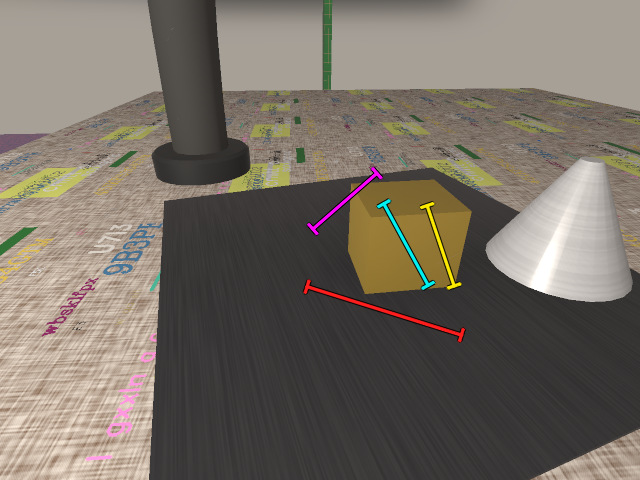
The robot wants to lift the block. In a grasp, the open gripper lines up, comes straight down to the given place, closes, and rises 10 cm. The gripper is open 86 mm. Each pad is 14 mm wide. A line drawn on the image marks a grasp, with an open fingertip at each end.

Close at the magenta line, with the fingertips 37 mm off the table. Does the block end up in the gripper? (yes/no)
no
